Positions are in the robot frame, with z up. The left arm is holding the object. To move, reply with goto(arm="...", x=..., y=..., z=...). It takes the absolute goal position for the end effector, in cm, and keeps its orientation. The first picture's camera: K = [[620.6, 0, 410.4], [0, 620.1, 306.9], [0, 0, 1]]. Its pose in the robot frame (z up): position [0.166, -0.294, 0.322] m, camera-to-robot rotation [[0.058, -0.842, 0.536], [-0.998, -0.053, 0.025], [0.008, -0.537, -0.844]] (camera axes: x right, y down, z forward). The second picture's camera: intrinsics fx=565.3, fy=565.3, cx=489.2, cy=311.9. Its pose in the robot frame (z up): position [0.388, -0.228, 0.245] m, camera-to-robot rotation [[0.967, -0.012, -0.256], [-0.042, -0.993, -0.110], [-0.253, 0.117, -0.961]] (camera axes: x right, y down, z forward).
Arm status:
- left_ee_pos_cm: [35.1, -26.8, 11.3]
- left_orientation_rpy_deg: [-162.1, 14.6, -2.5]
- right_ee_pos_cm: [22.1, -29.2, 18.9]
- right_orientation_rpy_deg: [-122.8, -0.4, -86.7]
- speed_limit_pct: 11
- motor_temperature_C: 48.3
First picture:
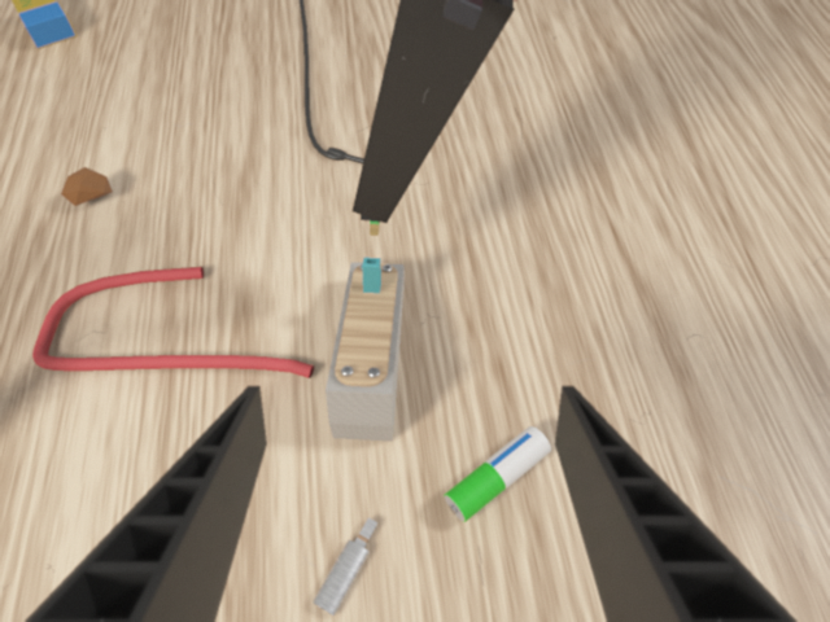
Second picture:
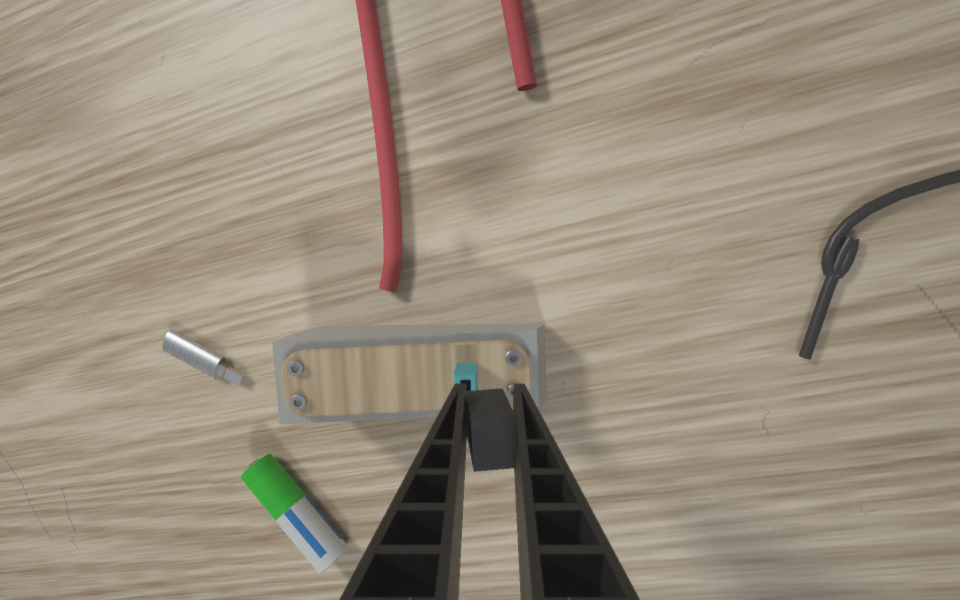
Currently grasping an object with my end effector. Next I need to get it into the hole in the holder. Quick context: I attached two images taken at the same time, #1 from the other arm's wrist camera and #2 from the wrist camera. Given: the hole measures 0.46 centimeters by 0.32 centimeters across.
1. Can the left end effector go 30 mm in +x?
goto(arm="left", x=38.1, y=-26.8, z=11.3)
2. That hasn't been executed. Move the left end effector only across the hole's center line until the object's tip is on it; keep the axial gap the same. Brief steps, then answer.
Now at [35.1, -26.8, 11.3]
Move by [-0.4, 0.1, 0.1]
x: 35.1 - 0.4 = 34.7
y: -26.8 + 0.1 = -26.7
z: 11.3 + 0.1 = 11.4
=> goto(arm="left", x=34.7, y=-26.7, z=11.4)
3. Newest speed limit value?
11%
